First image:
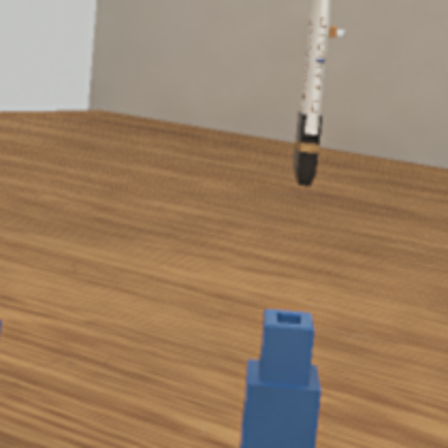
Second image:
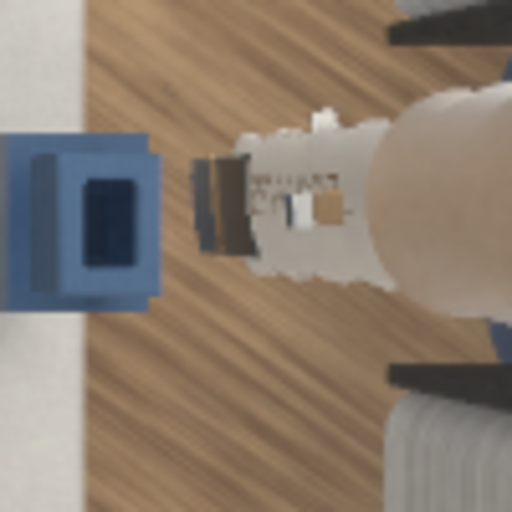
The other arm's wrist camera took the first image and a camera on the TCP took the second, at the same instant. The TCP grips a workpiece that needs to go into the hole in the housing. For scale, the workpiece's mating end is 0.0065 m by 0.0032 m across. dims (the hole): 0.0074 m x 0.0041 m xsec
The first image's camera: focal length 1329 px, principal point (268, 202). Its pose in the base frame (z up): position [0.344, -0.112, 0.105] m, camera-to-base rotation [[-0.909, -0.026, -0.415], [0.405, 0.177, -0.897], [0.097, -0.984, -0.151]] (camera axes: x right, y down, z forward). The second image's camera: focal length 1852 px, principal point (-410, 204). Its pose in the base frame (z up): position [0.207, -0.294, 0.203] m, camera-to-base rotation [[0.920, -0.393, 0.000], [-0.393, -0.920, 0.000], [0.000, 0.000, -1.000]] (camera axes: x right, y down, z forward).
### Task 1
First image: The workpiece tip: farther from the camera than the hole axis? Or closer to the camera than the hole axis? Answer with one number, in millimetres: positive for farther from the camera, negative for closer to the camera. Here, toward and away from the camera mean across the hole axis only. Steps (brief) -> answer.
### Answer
The first image: tip at (302, 184), hole at (289, 318)
The second image: tip at (207, 204), hole at (110, 224)
Let g be the gap along the axis, d the offset away from the first image's camera, and s the offset to the right in the first image
s ≈ 0.0 mm
In the first image it looks 22.6 mm out along the axis: 0.97 g + 0.23 d = 22.6
In the second image it looks -1.6 mm across the axis (down is positive): 1.0 d - 0.02 s = -1.6
Solving: g = 23.7 mm, d = -1.6 mm
Answer: -1.6
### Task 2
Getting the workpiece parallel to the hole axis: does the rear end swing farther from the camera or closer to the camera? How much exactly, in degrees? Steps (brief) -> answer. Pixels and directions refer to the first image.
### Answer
If it were straight, the workpiece would be seen about 82° from end-on
It's seen about 82° from end-on
Its rear end leans 82 - 82 = 0°
Answer: 0°
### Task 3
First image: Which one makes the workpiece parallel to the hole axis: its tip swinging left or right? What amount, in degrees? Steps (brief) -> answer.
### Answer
Tip at (302, 184)
20 mm back along its center line: (315, 65)
If it were straight, that would be at (315, 65)
The difference has a component of 0.0 px right
At about 6.03 px/mm, that's 0.0 / 6.03 = 0.0 mm
Its rear end leans asin(0.0 / 20) = 0° that way
Answer: 0°
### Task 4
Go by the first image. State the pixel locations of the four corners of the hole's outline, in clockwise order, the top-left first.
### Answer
(276, 312), (300, 314), (301, 324), (277, 322)
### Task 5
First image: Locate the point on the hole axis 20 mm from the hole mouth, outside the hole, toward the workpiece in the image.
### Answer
(300, 203)
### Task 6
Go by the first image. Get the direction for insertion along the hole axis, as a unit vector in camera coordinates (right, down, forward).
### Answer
[-0.10, 0.98, 0.15]
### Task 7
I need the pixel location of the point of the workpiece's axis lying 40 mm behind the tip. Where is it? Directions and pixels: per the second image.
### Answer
(488, 203)
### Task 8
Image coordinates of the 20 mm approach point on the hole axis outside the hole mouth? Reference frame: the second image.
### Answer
(190, 227)
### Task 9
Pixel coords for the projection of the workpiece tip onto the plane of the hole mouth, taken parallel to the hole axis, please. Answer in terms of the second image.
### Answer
(111, 204)
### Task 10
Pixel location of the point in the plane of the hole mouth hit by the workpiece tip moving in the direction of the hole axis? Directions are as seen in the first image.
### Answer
(289, 320)
